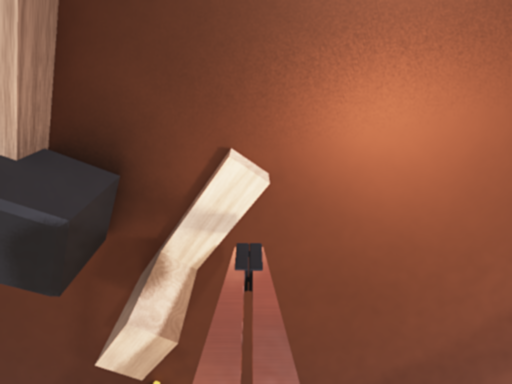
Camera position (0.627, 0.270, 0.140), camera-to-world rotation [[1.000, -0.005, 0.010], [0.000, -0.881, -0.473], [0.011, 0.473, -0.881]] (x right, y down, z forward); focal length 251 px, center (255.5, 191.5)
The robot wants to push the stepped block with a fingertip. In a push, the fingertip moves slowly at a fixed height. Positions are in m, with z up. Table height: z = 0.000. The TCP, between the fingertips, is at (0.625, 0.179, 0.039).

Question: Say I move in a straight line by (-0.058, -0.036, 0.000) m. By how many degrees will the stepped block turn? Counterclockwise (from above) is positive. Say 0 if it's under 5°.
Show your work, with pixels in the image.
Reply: The push goes from (249, 253) to (151, 301).
In the image, it goes mostly left.
The center of mass is at (171, 277). Projected to the push's height, it's at (164, 296).
The push's line passes through the center of mass.
Pushing left, through the center of mass, slides it with almost no turn.
Answer: 0

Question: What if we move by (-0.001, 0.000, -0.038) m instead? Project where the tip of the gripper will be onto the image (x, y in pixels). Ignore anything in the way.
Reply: (247, 214)

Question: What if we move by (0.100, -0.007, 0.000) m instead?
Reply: (432, 262)

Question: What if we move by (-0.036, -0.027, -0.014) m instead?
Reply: (192, 270)

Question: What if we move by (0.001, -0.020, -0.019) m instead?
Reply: (250, 257)

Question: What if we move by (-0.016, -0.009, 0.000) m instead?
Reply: (220, 266)
